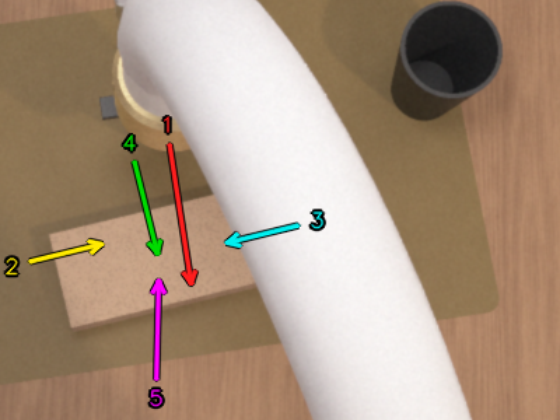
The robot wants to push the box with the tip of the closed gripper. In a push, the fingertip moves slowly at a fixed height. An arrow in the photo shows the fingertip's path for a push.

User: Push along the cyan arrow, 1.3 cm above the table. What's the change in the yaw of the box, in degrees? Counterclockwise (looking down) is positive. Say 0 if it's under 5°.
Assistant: 0
